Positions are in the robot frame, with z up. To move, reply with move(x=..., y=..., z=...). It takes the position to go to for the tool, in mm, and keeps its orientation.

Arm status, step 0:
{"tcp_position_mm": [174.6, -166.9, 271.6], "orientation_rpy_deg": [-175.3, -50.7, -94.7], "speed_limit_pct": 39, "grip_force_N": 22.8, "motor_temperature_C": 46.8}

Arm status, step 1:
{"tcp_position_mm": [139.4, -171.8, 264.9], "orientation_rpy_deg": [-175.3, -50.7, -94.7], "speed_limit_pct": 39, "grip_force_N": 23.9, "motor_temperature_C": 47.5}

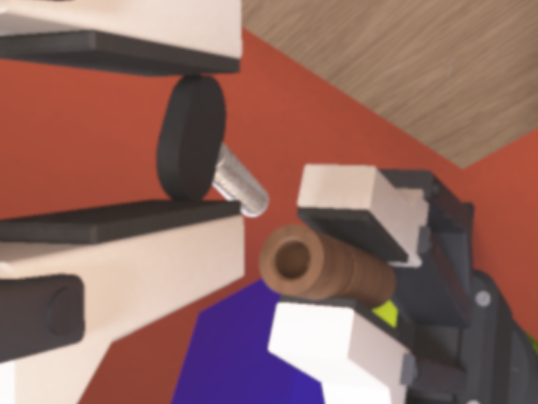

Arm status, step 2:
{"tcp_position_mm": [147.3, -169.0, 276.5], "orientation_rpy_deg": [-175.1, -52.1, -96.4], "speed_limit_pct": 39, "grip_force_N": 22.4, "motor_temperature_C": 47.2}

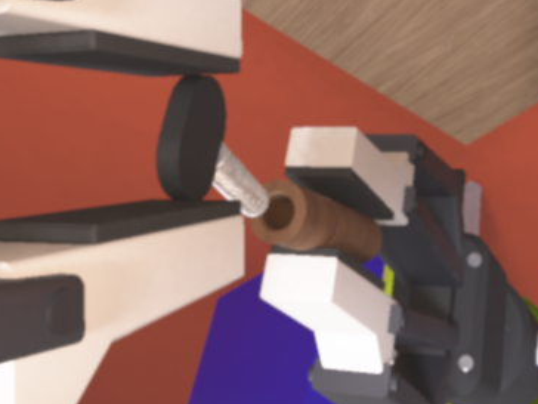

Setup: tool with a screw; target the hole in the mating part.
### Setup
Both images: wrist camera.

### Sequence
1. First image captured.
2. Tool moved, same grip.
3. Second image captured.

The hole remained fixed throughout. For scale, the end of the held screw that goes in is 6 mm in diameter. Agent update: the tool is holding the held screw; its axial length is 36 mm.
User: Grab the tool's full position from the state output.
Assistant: [147.3, -169.0, 276.5]
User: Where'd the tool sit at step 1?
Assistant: [139.4, -171.8, 264.9]
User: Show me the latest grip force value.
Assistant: 22.4 N
